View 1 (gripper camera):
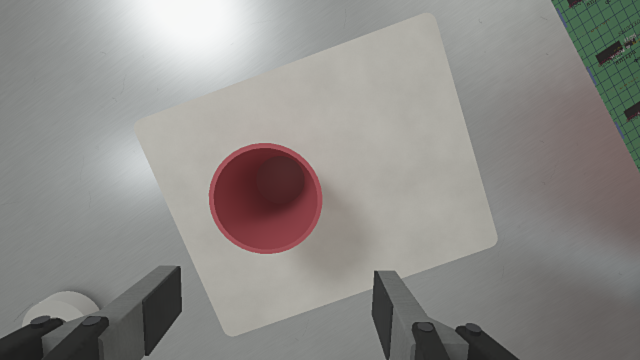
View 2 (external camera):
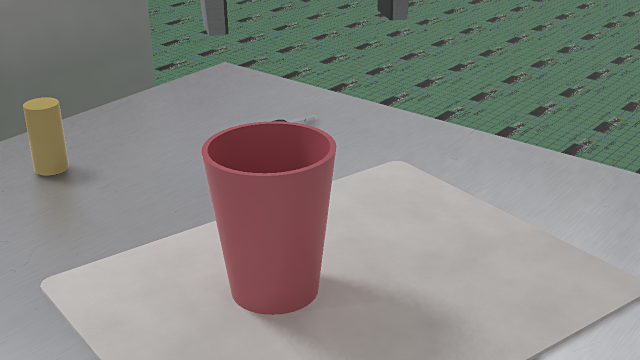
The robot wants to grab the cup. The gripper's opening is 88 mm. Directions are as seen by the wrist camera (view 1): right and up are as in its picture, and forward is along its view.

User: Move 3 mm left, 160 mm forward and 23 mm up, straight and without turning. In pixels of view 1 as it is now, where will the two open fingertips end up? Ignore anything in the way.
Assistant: (252, 206) and (341, 209)

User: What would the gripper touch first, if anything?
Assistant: The cup

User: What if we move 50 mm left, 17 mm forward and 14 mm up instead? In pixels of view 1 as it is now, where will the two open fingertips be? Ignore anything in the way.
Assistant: (100, 249) and (271, 253)

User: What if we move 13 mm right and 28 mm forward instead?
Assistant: (228, 270) and (386, 274)

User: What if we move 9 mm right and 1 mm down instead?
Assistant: (202, 290) and (393, 294)
